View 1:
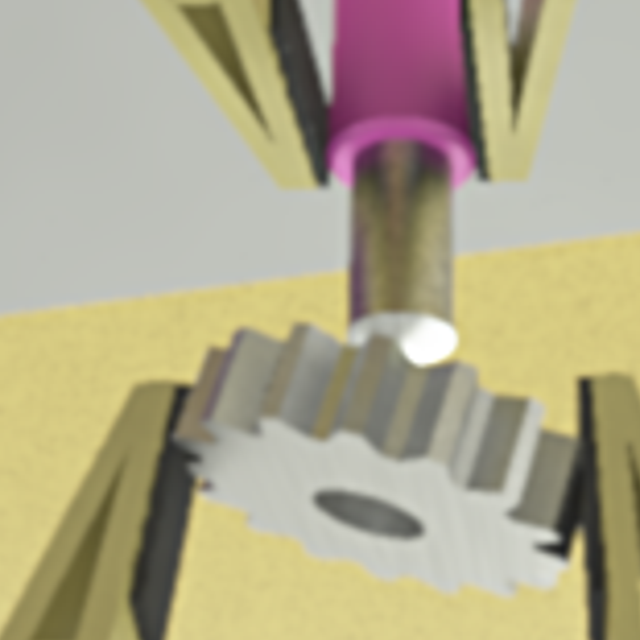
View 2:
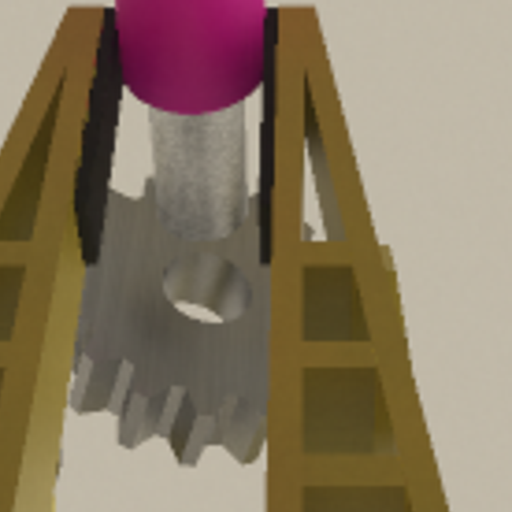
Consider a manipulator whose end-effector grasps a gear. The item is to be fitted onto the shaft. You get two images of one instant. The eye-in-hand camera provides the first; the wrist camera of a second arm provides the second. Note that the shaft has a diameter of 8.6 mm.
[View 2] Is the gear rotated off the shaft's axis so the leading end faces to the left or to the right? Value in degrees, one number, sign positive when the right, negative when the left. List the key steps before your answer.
Leading end at (207, 286)
10 mm back along its center line: (184, 352)
If it were straight, that would be at (211, 355)
The difference has a component of 27.2 px to the left
At about 9.85 px/mm, that's 27.2 / 9.85 = 2.8 mm
Its back end leans asin(2.8 / 10) = 16° that way, so its leading end points to the right
Answer: +16

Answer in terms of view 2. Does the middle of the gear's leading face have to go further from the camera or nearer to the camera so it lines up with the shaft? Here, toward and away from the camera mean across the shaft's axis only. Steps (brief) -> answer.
View 2: leading end at (207, 286), shaft at (203, 209)
View 1: leading end at (397, 426), shaft at (399, 338)
Let g be the gap along the axis, d the offset away from view 2's camera, and s the offset to the right in view 2
s ≈ 0.0 mm
In view 2 it looks 7.5 mm out along the axis: 0.73 g - 0.68 d = 7.5
In view 1 it looks 6.7 mm out along the axis: 0.89 g + 0.47 d - 0.01 s = 6.7
Solving: g = 8.5 mm, d = -1.9 mm
Answer: Further
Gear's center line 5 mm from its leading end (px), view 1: (378, 484)
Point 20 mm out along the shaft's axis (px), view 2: (211, 351)
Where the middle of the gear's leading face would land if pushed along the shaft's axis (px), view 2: (203, 222)
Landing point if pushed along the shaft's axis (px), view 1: (399, 328)
